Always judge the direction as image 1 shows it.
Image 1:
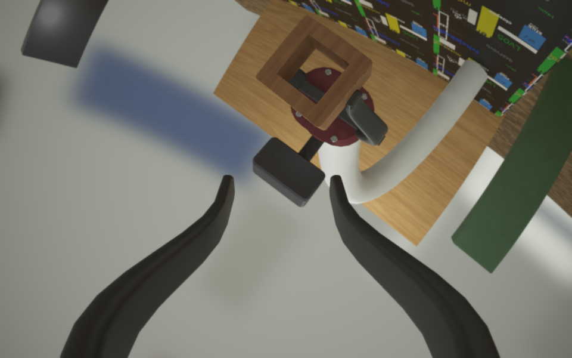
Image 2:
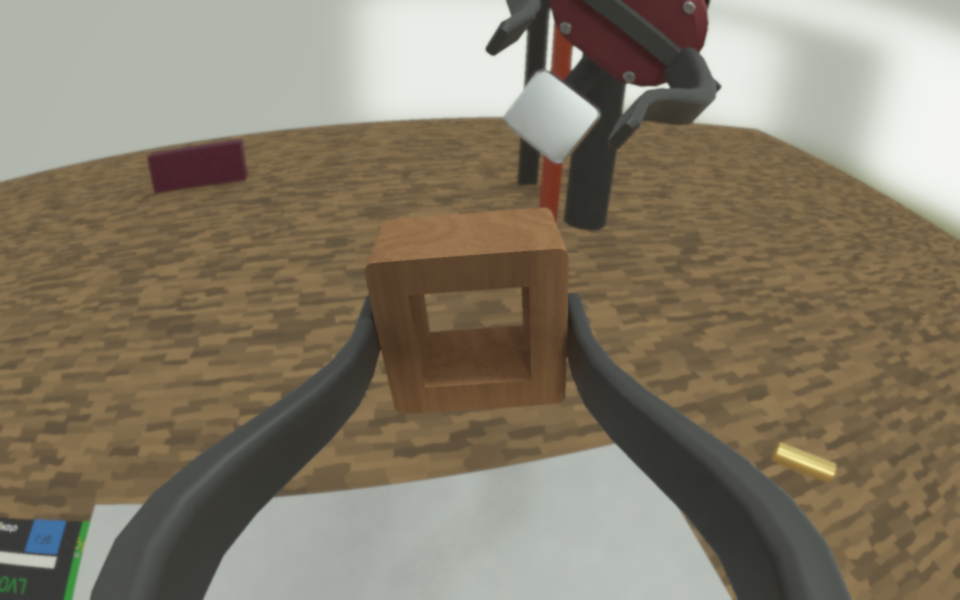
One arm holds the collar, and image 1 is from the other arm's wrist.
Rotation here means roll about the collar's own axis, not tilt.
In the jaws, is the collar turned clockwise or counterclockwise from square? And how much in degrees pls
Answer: 4 deg clockwise
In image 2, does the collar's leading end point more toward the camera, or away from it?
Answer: Away
